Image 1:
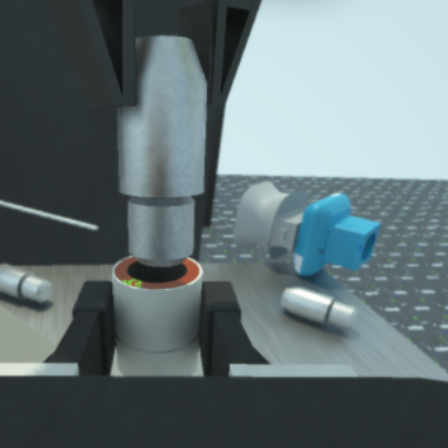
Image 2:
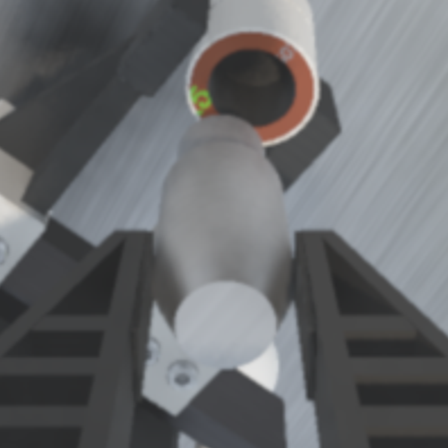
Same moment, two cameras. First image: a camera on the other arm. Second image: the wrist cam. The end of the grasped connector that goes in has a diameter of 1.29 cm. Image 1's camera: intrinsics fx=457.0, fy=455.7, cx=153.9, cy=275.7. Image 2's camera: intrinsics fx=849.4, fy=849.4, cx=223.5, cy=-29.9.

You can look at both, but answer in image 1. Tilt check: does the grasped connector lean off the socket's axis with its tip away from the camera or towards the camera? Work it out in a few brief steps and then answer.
If it were straight, the grasped connector would be seen about 66° from end-on
It's seen about 73° from end-on
Its back end leans 73 - 66 = 7° away from the camera, so its tip points towards the camera
Answer: Towards
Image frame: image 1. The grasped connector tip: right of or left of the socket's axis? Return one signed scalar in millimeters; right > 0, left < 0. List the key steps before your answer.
Tip at (160, 260), socket at (157, 269)
Gap along the axis ≈ 6.0 mm
Pushed straight in, it lands at (160, 286)
Its miss has a component of 3.8 px right
Scale that way ≈ 4.62 px/mm
Offset = 3.8 / 4.62 = 0.8 mm
Answer: 0.8
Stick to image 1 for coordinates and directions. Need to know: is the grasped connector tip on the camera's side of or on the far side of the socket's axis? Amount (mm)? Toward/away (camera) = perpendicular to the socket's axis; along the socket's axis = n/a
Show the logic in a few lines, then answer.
Image 1: tip at (160, 260), socket at (157, 269)
Image 2: tip at (220, 149), socket at (251, 88)
Let g be the gap along the axis, d the offset away from image 1's camera, and s the offset to the right in image 1
s ≈ 0.8 mm
In image 1 it looks 2.0 mm out along the axis: 0.91 g + 0.42 d = 2.0
In image 2 it looks 9.3 mm out along the axis: 0.47 g - 0.73 d + 0.5 s = 9.3
Solving: g = 6.0 mm, d = -8.3 mm
Answer: 8.3 mm to the camera's side
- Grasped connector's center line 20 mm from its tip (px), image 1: (161, 158)
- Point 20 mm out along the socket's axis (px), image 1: (156, 181)
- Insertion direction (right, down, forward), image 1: [0.01, 0.90, 0.44]
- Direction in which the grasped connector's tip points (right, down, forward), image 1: [0.00, 0.95, 0.32]
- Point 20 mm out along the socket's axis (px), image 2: (246, 160)
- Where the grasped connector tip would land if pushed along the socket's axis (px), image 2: (223, 128)
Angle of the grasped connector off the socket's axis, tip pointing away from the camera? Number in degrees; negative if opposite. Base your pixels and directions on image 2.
6
